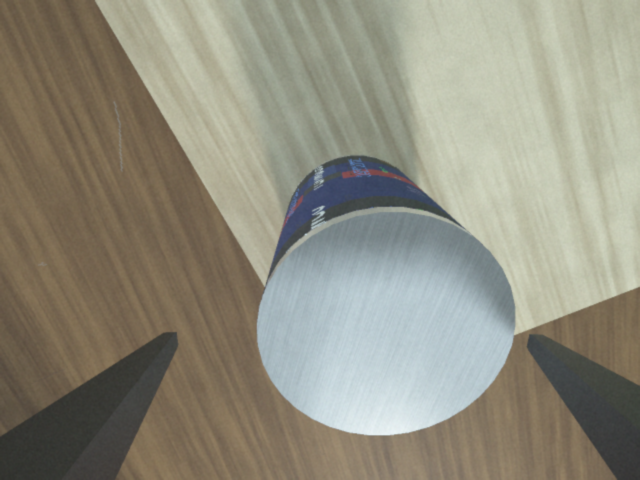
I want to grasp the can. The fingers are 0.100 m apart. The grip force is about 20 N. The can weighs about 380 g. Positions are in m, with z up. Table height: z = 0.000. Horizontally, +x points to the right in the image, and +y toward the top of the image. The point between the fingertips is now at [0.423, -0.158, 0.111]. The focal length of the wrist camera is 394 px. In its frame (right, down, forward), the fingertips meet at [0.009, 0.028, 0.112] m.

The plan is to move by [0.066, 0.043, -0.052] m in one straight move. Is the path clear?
No
